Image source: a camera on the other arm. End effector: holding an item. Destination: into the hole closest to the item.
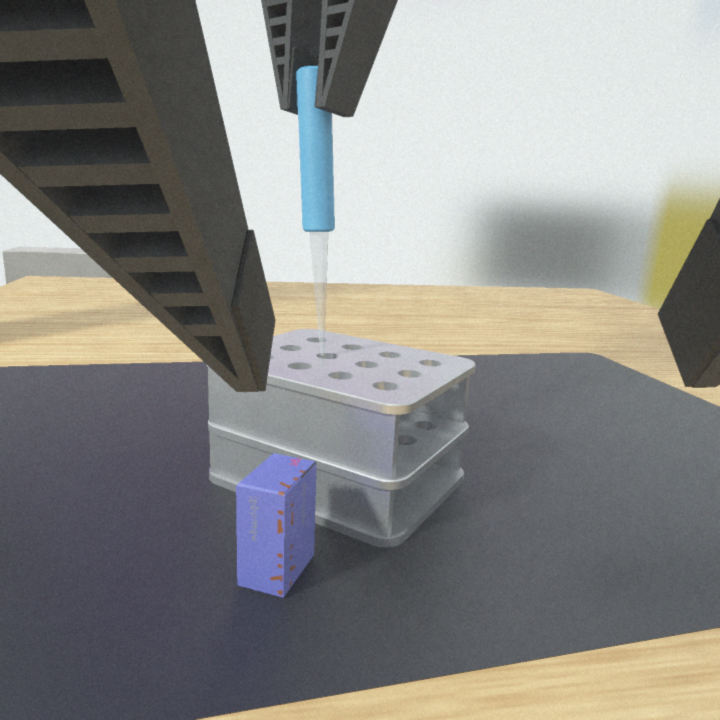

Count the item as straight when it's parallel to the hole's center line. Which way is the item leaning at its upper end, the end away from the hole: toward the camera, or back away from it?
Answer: Back away from it

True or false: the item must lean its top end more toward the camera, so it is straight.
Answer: True

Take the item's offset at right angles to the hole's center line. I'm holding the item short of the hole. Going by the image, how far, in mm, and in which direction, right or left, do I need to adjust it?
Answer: 2.0 mm, right

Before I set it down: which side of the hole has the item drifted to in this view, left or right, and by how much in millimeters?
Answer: Left, 2.0 millimeters

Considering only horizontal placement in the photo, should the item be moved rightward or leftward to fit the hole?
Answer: It should be moved rightward.

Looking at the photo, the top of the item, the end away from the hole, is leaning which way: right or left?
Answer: left
